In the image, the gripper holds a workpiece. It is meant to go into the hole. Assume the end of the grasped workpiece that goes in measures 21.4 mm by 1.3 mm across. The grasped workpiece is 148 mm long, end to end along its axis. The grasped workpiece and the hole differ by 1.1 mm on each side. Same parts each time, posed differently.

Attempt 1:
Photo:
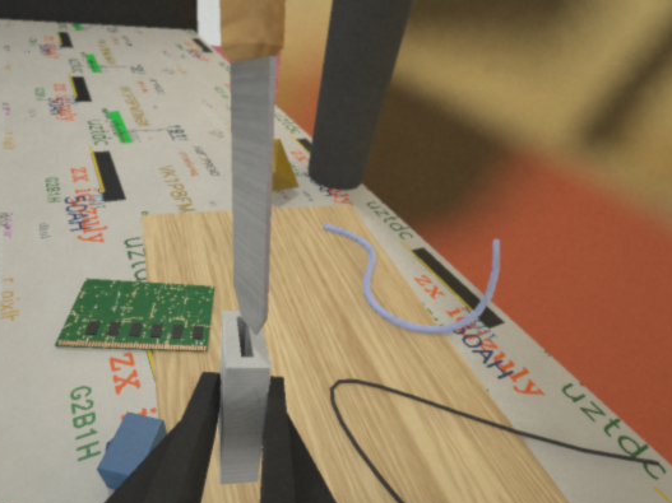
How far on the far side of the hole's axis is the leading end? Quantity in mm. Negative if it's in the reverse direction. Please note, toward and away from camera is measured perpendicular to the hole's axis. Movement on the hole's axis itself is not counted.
-3.6

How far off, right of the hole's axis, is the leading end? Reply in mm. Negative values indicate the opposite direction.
+1.2

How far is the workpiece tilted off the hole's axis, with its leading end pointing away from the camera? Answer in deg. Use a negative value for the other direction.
+2.0

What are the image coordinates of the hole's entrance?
x=244, y=334

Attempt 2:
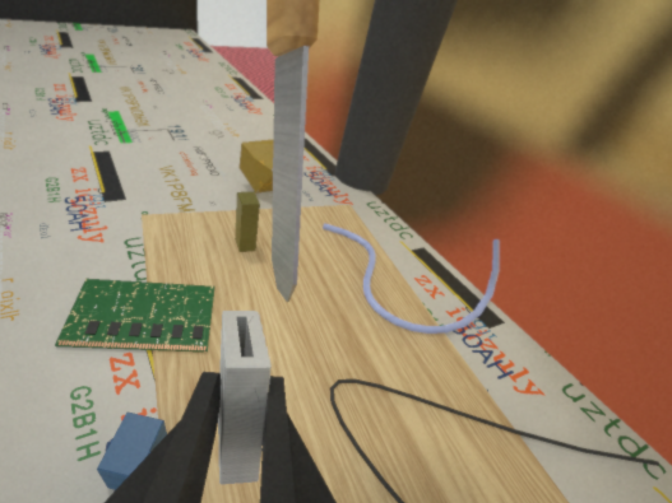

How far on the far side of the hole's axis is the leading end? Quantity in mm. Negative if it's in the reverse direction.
+10.3

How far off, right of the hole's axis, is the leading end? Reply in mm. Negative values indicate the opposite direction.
+10.5

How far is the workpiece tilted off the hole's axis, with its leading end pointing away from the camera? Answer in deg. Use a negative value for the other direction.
+0.6

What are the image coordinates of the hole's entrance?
x=244, y=334

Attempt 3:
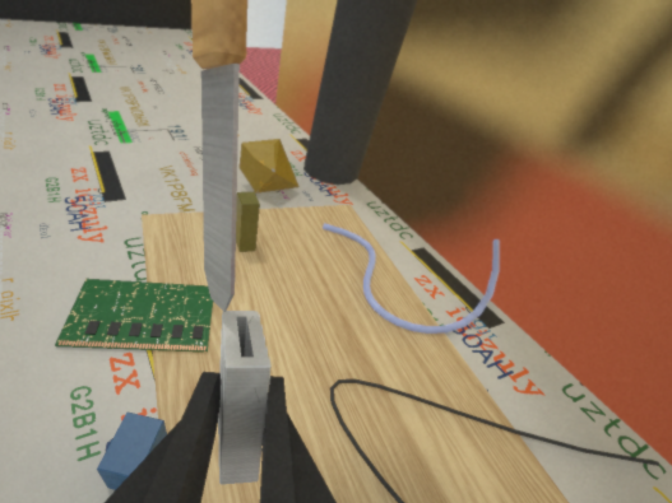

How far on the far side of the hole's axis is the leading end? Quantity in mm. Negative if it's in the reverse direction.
+10.0

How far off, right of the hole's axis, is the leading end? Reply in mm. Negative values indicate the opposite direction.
-8.3

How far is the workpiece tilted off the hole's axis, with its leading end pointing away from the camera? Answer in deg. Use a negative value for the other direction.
-1.0

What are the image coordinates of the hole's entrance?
x=244, y=334

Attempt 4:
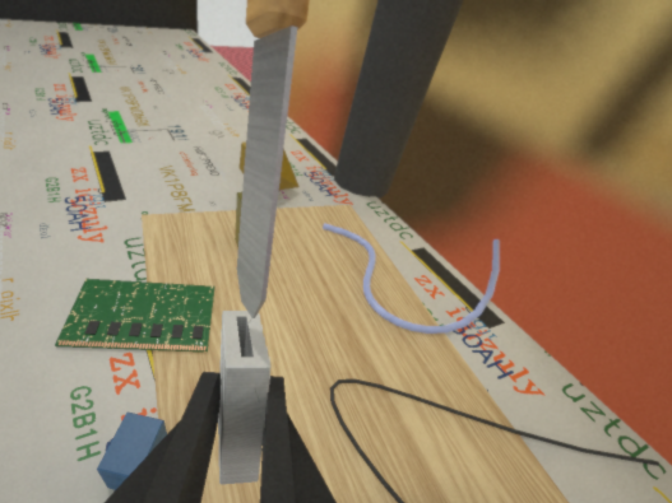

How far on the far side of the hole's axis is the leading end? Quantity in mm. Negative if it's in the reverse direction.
-3.6

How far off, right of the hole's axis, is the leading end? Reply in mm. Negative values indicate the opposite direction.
+0.4

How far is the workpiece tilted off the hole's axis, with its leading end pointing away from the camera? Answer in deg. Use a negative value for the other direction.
-0.1

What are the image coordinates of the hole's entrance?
x=244, y=334

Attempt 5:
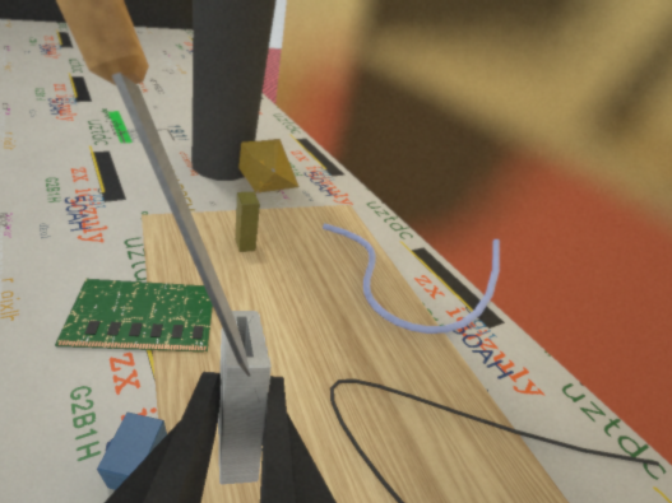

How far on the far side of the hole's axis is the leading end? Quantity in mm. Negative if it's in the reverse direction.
-18.5

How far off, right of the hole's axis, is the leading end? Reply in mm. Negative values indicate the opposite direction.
+1.3

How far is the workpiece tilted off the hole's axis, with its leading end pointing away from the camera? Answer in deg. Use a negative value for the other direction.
+2.2

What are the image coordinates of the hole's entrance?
x=244, y=334

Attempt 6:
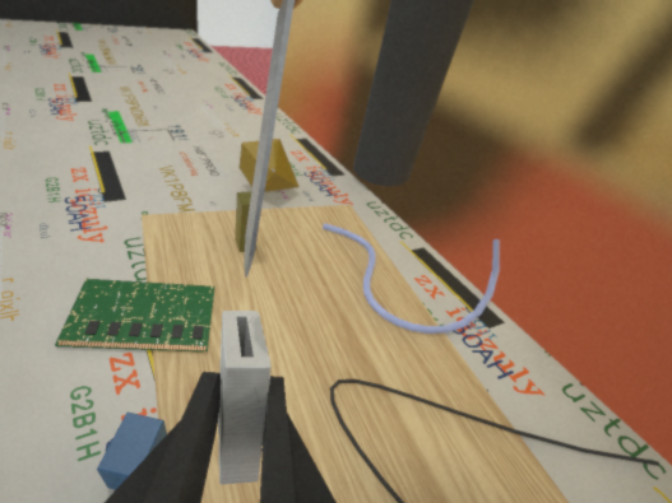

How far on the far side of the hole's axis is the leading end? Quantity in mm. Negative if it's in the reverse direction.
+5.5

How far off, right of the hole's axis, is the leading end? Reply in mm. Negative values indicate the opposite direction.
-1.0

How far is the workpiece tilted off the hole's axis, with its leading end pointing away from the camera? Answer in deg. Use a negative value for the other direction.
-0.5

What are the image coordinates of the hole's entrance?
x=244, y=334

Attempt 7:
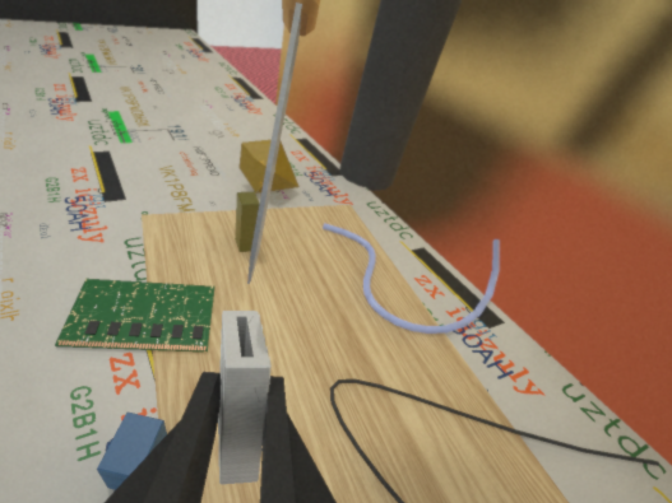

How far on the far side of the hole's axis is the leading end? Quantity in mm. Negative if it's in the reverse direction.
+3.5

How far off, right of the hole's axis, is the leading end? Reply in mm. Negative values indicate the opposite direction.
+0.6

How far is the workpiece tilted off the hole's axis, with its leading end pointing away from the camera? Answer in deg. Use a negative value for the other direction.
-7.3

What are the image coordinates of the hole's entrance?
x=244, y=334

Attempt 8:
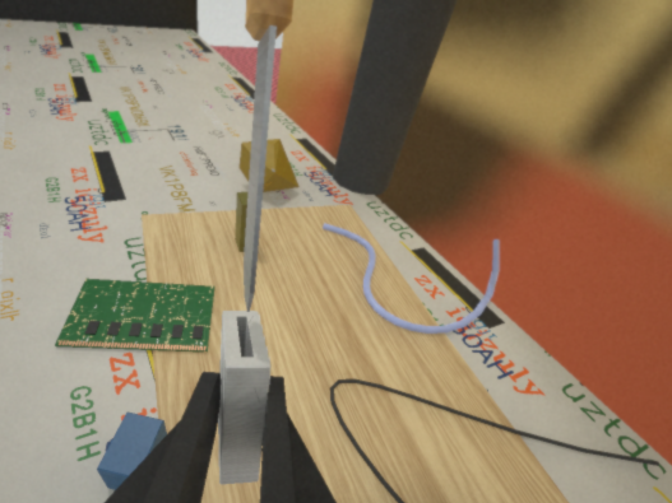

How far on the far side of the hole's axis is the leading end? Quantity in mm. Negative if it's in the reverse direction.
0.0

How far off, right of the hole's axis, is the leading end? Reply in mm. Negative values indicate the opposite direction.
0.0

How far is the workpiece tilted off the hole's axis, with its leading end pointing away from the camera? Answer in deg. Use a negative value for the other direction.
0.0

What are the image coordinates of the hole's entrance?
x=244, y=334
